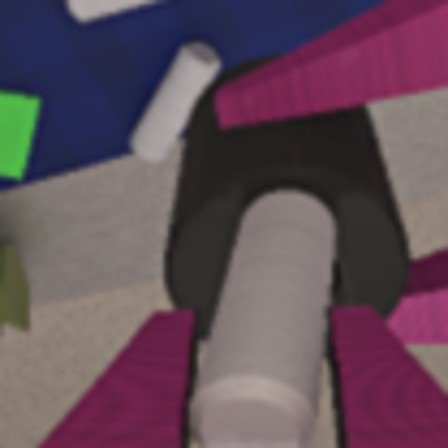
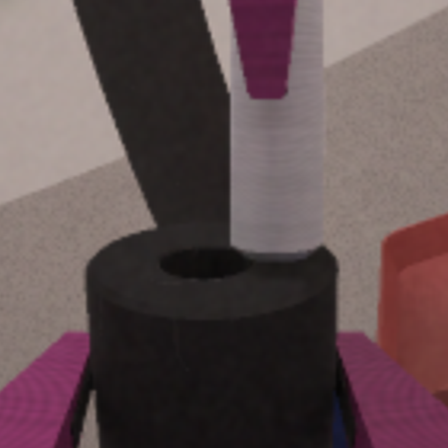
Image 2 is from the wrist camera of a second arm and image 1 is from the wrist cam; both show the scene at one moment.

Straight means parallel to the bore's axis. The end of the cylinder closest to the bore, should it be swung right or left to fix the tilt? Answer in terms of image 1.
It should be swung left.
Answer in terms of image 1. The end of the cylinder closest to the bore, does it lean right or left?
It leans right.
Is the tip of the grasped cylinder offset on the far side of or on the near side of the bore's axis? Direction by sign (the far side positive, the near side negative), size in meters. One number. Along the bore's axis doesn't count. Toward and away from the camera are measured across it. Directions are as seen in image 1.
-0.013
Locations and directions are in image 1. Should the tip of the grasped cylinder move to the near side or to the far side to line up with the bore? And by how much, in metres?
0.013 m to the far side
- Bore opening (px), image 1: (293, 279)
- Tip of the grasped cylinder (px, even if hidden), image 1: (289, 226)
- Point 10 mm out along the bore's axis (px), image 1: (295, 308)
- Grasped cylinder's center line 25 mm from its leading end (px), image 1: (275, 301)
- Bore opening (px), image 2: (205, 260)
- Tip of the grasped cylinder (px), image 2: (276, 252)
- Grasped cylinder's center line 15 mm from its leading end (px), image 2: (277, 171)
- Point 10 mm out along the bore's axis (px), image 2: (204, 209)
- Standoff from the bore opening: 0.002 m
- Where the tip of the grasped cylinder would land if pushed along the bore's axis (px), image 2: (276, 260)
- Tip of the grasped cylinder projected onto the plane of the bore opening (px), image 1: (288, 222)
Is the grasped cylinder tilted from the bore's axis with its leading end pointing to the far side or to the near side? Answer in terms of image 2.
Near side
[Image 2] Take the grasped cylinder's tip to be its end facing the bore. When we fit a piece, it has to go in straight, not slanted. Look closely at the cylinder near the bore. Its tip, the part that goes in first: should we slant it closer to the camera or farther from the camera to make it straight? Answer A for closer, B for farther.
B
